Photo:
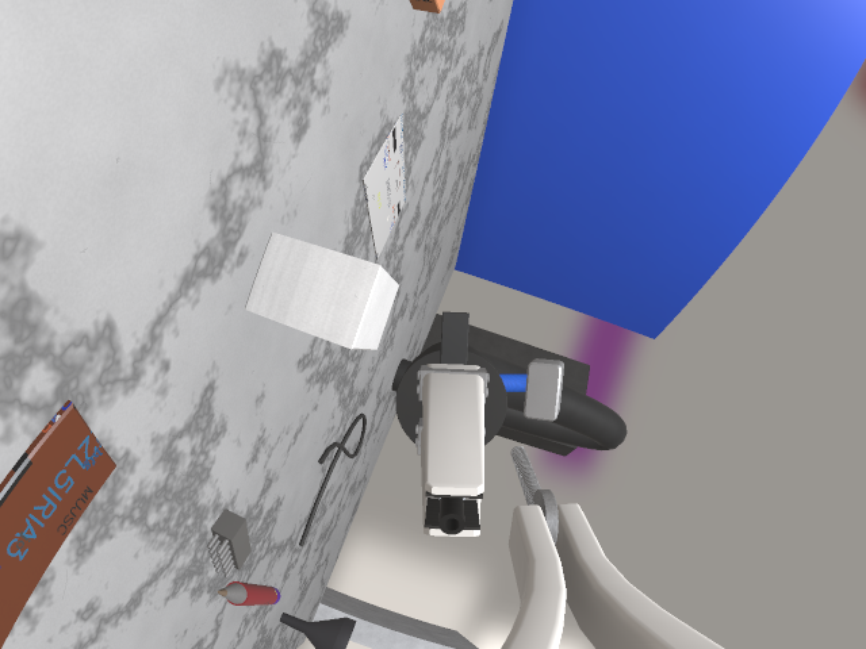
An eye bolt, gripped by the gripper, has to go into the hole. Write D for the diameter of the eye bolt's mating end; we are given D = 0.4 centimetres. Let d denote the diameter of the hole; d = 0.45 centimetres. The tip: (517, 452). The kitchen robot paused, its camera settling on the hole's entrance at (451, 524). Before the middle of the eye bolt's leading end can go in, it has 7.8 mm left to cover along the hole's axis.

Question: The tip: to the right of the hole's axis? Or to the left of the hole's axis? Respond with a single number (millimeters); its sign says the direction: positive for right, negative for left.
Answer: +20.8
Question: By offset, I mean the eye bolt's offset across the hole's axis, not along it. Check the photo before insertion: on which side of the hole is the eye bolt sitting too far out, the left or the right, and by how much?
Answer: The right, 20.8 mm
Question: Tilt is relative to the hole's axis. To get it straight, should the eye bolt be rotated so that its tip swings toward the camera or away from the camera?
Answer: Away from the camera
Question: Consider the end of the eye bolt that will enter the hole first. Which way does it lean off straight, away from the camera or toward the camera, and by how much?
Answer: Toward the camera, 3°
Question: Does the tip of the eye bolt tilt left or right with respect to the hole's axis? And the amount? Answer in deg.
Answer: Left, 1°
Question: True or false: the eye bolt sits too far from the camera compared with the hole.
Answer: False
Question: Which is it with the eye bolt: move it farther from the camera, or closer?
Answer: Move it farther from the camera, 24.2 mm.
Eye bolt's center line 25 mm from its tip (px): (537, 505)
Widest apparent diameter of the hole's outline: 15 px
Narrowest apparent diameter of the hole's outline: 12 px
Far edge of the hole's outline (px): (452, 530)
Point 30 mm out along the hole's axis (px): (451, 590)
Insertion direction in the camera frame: [0.04, -0.12, 0.99]
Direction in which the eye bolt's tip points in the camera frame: [0.02, -0.17, 0.99]
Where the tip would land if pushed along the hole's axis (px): (513, 441)
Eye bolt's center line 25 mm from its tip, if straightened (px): (535, 499)
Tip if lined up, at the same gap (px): (451, 539)
